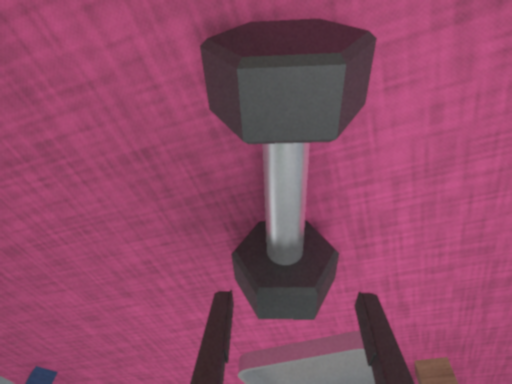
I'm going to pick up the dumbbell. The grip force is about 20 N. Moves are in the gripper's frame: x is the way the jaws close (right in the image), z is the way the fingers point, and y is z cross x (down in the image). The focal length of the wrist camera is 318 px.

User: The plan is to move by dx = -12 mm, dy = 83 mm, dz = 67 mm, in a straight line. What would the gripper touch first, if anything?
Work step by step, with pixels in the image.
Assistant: Path of the gripper's tip: [294, 297] to [265, 281]
Height above the table: 104 mm to 37 mm
After 67 mm, a finger hits the dumbbell at [313, 290].
Answer: The dumbbell

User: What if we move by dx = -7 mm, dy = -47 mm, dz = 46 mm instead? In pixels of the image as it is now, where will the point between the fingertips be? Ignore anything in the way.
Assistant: [275, 134]

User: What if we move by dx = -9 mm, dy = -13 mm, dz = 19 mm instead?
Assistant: [272, 237]
